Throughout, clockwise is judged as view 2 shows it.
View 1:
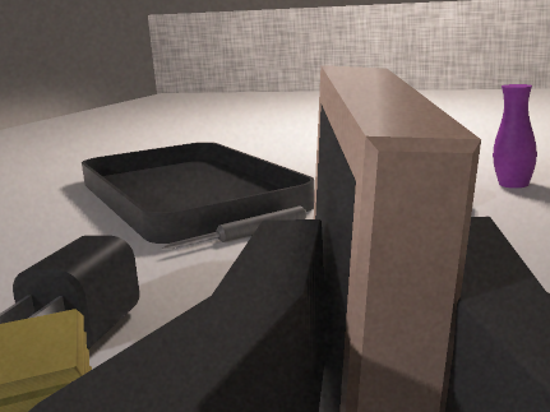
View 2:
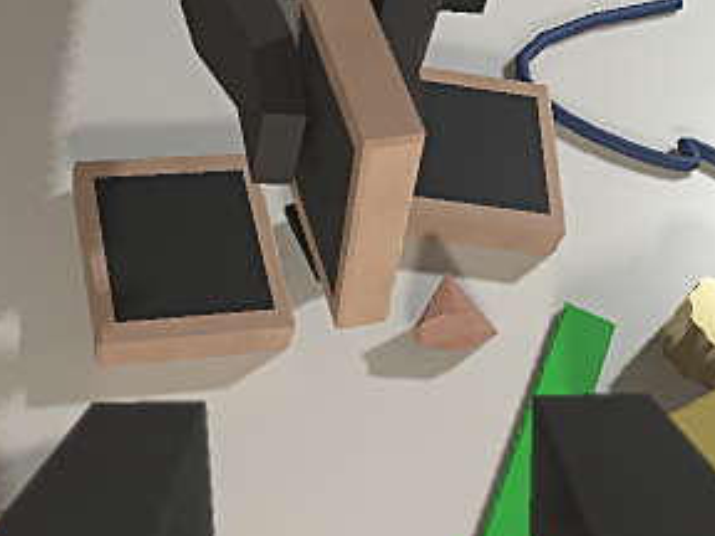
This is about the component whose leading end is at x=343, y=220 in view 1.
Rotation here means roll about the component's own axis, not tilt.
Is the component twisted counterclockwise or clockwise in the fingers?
counterclockwise
